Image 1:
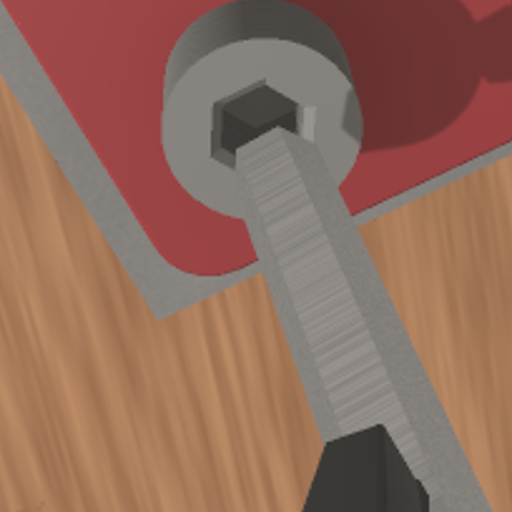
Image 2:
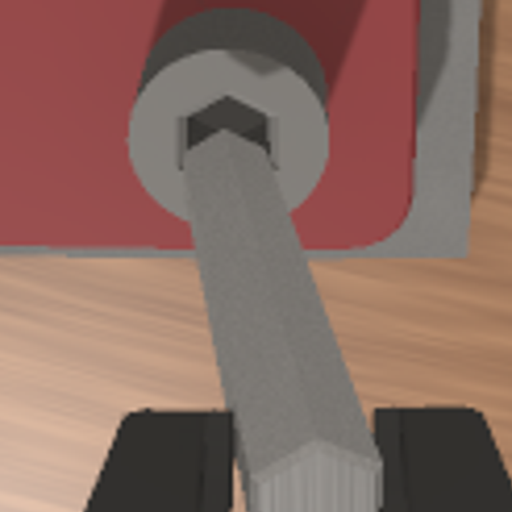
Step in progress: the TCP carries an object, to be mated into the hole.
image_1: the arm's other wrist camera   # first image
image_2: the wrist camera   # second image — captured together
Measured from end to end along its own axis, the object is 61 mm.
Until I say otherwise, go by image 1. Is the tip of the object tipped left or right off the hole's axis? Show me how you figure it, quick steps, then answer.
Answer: Tip at (274, 164)
30 mm back along its center line: (352, 353)
If it were straight, that would be at (294, 335)
The difference has a component of 56.1 px right
At about 12.35 px/mm, that's 56.1 / 12.35 = 4.5 mm
Its back end leans asin(4.5 / 30) = 9° that way, so its tip points left
Answer: left
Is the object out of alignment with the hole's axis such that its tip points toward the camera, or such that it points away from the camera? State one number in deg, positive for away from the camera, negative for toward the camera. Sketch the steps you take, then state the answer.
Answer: Tip at (274, 164)
30 mm back along its center line: (352, 353)
If it were straight, that would be at (294, 335)
The difference has a component of 29.2 px away from the camera
At about 10.44 px/mm, that's 29.2 / 10.44 = 2.8 mm
Its back end leans asin(2.8 / 30) = 5° that way, so its tip points toward the camera
Answer: -5
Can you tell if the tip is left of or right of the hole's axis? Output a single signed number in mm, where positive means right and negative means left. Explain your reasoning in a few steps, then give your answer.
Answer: Tip at (274, 164), hole at (262, 131)
Gap along the axis ≈ 8.5 mm
Pushed straight in, it lands at (269, 128)
Its miss has a component of 7.4 px right
Scale that way ≈ 9.36 px/mm
Offset = 7.4 / 9.36 = 0.8 mm
Answer: 0.8
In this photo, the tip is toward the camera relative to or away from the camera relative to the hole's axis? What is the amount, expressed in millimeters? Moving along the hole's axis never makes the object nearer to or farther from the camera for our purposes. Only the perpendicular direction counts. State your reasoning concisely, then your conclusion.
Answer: Image 1: tip at (274, 164), hole at (262, 131)
Image 2: tip at (224, 171), hole at (228, 142)
Let g be the gap along the axis, d the offset away from image 1's camera, and s the offset to the right in image 1
s ≈ 0.8 mm
In image 1 it looks 3.4 mm out along the axis: 0.44 g + 0.9 d - 0.01 s = 3.4
In image 2 it looks -0.1 mm across the axis (right is positive): 0.97 d + 0.26 s = -0.1
Solving: g = 8.4 mm, d = -0.3 mm
Answer: 0.3 mm toward
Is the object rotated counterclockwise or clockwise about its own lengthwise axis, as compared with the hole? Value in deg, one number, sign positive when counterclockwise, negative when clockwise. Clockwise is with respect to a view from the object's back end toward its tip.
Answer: 1
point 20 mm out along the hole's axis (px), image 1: (272, 225)
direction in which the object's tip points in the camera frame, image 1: [-0.26, -0.41, 0.87]
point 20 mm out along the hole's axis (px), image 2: (219, 234)
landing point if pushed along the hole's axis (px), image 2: (227, 135)
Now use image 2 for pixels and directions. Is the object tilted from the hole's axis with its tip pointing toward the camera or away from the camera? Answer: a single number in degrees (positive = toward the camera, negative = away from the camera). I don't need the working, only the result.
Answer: -7
